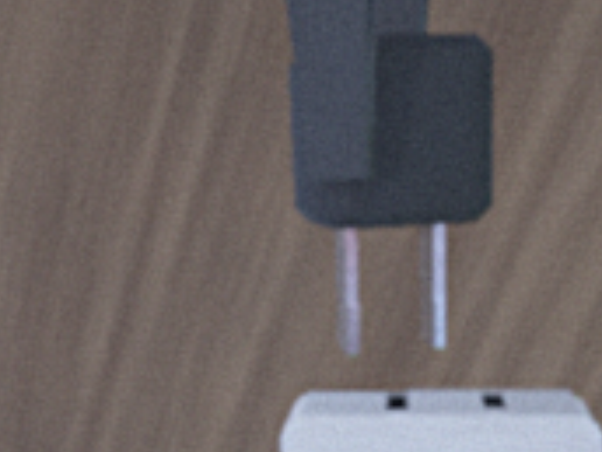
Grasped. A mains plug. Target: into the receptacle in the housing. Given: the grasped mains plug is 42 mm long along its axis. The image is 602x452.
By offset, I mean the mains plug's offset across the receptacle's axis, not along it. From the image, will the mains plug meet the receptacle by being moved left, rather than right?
No

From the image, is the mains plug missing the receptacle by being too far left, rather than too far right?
Yes

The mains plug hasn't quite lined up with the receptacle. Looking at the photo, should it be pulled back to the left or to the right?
It should be pulled back to the right.

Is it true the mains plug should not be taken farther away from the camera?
Yes

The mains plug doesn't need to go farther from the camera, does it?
No, it doesn't.

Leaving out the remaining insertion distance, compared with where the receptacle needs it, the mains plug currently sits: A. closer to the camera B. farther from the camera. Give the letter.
B
